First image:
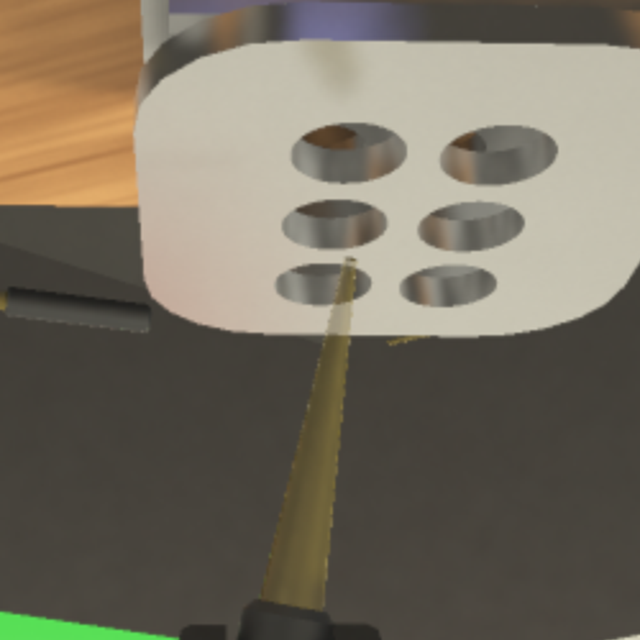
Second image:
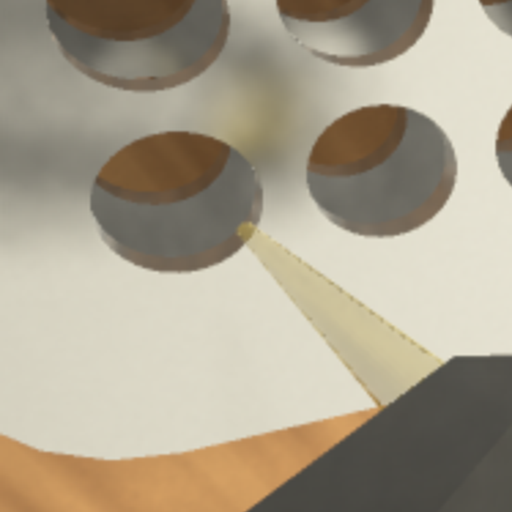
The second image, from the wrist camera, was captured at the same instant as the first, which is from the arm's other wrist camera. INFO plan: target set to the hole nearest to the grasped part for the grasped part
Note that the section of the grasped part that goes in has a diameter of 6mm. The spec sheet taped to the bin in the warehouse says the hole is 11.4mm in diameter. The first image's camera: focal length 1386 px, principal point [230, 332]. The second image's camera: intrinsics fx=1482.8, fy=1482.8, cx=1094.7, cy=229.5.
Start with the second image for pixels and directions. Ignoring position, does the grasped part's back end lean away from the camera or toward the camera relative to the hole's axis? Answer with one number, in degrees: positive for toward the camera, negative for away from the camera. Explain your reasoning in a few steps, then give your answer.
Tip at [245, 230]
20 mm back along its center line: [377, 352]
If it were straight, that would be at [292, 325]
The difference has a component of 60.3 px away from the camera
At about 14.25 px/mm, that's 60.3 / 14.25 = 4.2 mm
Its back end leans asin(4.2 / 20) = 12° that way, so its tip points toward the camera
=> -12
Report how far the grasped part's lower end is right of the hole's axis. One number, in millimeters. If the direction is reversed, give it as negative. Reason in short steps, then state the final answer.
Tip at [245, 230], hole at [179, 203]
Gap along the axis ≈ 9.8 mm
Pushed straight in, it lands at [227, 192]
Its miss has a component of 48.6 px right
Scale that way ≈ 14.7 px/mm
Offset = 48.6 / 14.7 = 3.3 mm
=> +3.3
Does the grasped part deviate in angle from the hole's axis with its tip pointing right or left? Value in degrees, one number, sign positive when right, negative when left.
-11
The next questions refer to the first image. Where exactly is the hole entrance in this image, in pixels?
[348, 154]
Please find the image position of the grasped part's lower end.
[350, 259]
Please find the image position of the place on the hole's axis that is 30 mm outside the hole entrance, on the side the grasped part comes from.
[359, 445]
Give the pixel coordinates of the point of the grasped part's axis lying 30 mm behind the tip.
[297, 567]
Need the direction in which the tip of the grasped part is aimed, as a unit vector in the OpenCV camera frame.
[0.18, -0.97, 0.18]
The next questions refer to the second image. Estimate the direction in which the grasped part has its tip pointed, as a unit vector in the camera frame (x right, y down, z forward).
[-0.74, -0.41, 0.53]
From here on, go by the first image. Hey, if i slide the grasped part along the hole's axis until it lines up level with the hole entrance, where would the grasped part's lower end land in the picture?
[347, 171]
